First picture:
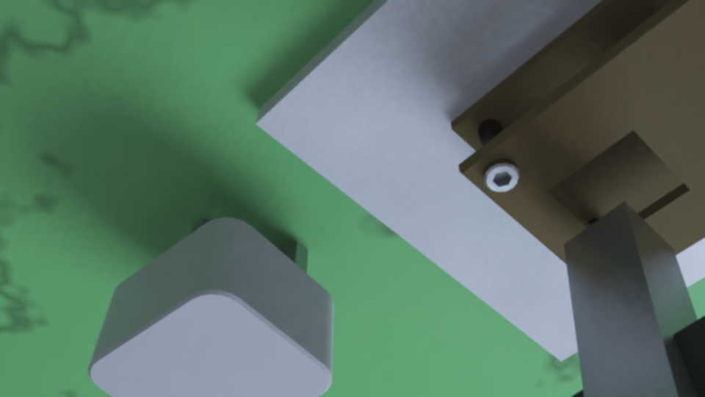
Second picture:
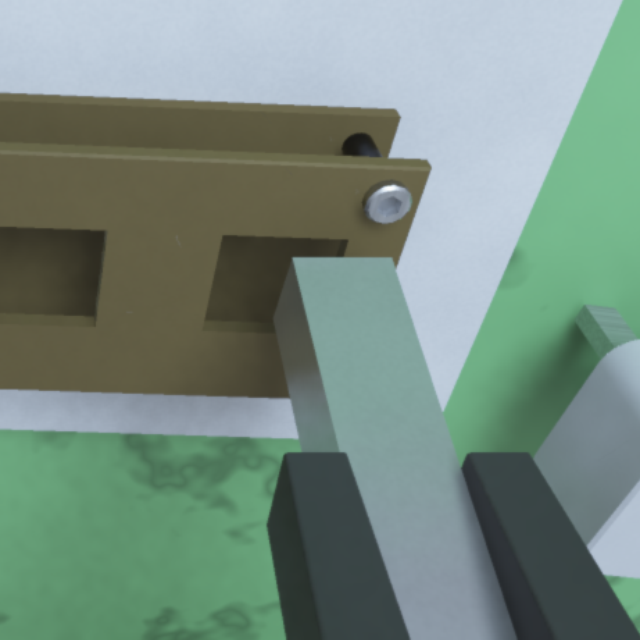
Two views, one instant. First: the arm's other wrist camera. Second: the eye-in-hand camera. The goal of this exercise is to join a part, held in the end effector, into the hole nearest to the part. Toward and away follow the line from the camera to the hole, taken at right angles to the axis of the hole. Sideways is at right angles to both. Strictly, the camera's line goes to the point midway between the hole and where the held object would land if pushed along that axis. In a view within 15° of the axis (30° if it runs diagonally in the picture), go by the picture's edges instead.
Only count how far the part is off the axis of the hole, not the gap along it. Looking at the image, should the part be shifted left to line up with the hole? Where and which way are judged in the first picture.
No
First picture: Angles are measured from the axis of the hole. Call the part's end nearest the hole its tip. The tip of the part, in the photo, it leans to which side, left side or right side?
right
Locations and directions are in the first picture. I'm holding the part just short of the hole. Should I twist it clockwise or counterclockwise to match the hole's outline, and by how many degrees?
Clockwise, 3 degrees.
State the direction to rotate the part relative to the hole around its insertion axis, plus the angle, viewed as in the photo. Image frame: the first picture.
clockwise, 3°
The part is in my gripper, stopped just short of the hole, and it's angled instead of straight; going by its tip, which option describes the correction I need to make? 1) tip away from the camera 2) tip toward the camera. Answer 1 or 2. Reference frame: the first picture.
2
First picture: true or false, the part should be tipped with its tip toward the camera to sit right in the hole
true
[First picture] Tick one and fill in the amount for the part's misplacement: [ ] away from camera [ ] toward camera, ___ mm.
Away from camera, 7.3 mm
